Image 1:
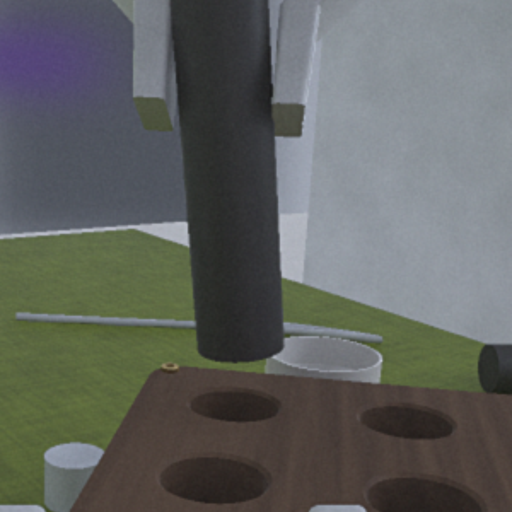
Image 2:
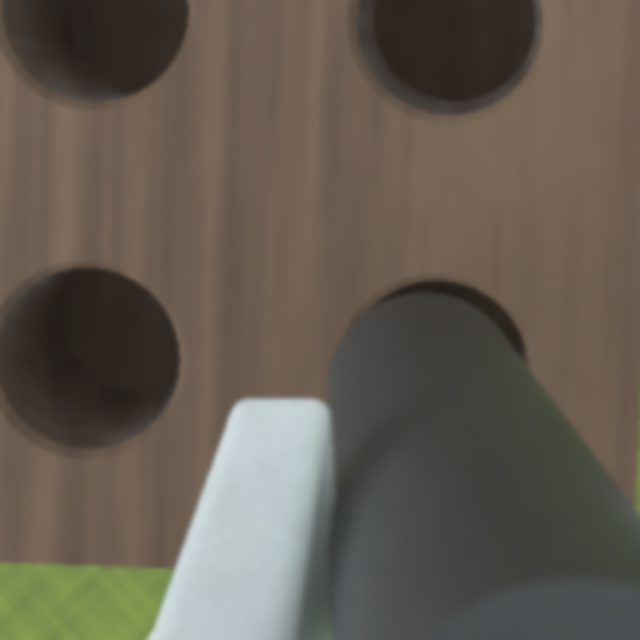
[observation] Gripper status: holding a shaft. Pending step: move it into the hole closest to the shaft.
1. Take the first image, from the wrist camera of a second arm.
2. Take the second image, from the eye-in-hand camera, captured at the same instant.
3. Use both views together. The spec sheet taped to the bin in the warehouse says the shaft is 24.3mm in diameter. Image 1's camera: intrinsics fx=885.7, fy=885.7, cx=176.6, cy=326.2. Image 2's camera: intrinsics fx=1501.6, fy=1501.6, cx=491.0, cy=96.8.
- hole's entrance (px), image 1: (233, 403)
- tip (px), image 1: (240, 347)
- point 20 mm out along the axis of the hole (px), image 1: (237, 336)
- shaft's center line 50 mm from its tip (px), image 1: (229, 167)
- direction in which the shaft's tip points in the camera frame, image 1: [0.08, 0.94, 0.32]
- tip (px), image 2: (423, 389)
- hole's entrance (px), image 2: (436, 373)
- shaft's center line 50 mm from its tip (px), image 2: (459, 495)
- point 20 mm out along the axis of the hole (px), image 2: (430, 412)
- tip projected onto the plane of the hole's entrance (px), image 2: (428, 356)
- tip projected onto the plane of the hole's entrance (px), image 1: (237, 406)

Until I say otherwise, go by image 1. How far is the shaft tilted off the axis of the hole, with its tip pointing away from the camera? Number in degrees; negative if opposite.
+3

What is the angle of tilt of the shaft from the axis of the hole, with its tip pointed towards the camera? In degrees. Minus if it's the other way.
-3

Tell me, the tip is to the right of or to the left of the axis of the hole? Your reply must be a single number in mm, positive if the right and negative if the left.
+1.0

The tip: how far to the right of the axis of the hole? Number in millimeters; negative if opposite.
+1.0

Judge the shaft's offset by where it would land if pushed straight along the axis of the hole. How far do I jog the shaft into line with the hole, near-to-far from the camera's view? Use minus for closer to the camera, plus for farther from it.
+2.4 mm

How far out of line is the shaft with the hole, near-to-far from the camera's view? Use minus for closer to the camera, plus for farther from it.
-2.4 mm

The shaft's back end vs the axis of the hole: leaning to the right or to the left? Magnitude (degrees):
left, 7°

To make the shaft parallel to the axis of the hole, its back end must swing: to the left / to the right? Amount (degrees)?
right, 7°

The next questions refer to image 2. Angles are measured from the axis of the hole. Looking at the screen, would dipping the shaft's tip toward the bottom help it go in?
No

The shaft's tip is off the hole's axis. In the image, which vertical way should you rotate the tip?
Up
